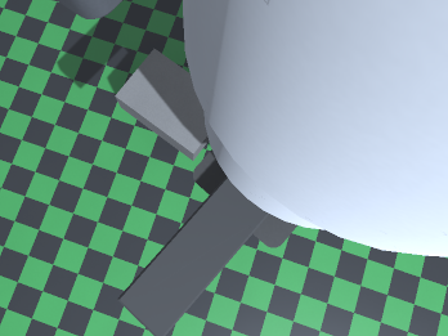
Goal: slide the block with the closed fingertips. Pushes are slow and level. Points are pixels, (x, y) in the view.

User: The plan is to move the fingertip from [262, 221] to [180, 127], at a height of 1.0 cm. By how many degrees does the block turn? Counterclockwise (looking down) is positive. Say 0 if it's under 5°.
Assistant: -6
